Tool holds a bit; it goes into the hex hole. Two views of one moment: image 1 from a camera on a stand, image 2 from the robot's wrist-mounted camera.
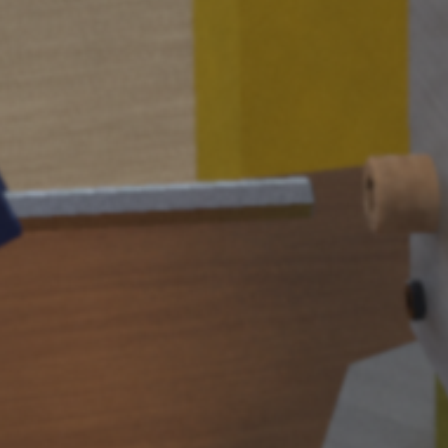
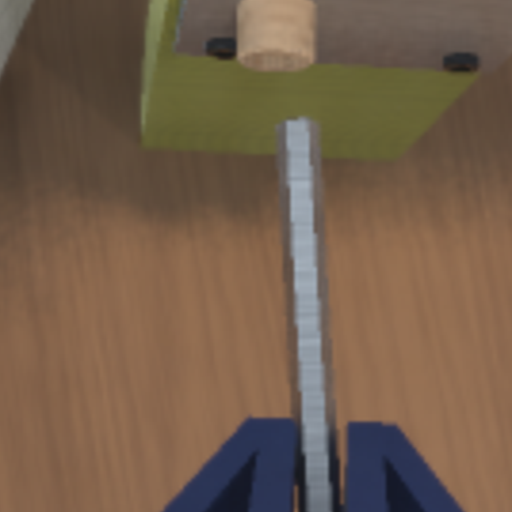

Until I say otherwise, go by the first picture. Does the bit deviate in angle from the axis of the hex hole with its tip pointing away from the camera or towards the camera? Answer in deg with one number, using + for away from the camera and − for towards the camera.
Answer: 4
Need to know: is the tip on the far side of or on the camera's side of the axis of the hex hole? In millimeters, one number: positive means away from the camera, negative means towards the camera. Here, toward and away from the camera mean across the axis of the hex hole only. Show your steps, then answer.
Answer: The first picture: tip at (310, 197), hex hole at (370, 196)
The second picture: tip at (297, 122), hex hole at (275, 62)
Let g be the gap along the axis, d the offset away from the first picture's camera, and s the offset downward in the first picture
s ≈ -0.2 mm
In the first picture it looks 6.2 mm out along the axis: 0.98 g + 0.19 d = 6.2
In the second picture it looks 2.4 mm across the axis (right is positive): -0.97 d + 0.25 s = 2.4
Solving: g = 6.8 mm, d = -2.5 mm
Final answer: -2.5
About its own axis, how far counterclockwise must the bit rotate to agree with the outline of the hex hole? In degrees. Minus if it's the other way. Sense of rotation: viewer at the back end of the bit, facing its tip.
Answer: -10
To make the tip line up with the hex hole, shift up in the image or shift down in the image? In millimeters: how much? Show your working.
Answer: Tip at (310, 197), hex hole at (370, 196)
Gap along the axis ≈ 6.8 mm
Pushed straight in, it lands at (375, 194)
Its miss has a component of 1.5 px up in the image
Scale that way ≈ 9.55 px/mm
Offset = 1.5 / 9.55 = 0.2 mm
Final answer: Down, 0.2 mm
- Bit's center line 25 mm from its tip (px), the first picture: (75, 209)
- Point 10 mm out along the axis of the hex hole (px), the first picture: (276, 200)
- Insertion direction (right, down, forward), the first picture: [1.00, -0.05, -0.05]
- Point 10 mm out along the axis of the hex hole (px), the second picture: (273, 153)
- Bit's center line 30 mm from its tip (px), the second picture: (313, 410)
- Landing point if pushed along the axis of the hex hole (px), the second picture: (298, 60)
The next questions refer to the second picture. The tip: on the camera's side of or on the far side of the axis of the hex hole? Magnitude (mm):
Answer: Camera's side, 0.8 mm
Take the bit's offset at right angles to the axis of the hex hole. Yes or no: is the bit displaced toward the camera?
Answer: Yes
